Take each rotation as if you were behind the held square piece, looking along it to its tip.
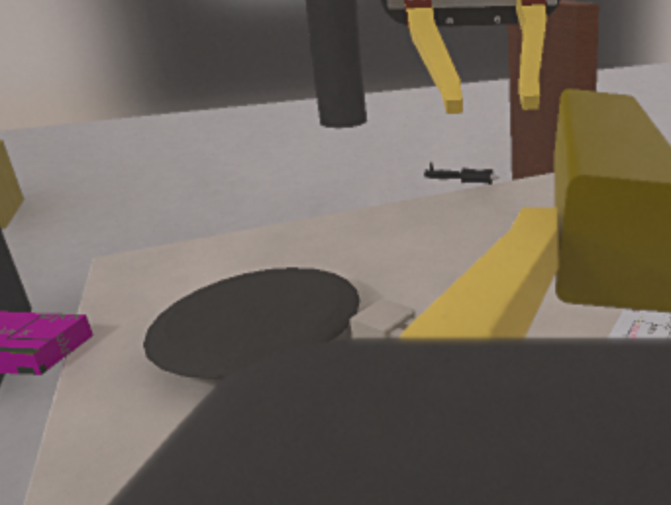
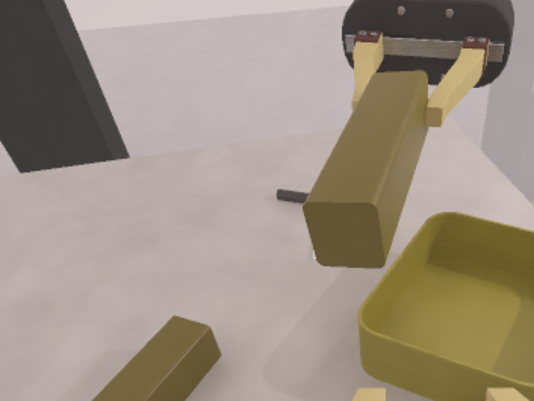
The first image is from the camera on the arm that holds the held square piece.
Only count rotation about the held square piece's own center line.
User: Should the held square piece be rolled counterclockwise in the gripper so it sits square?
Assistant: yes
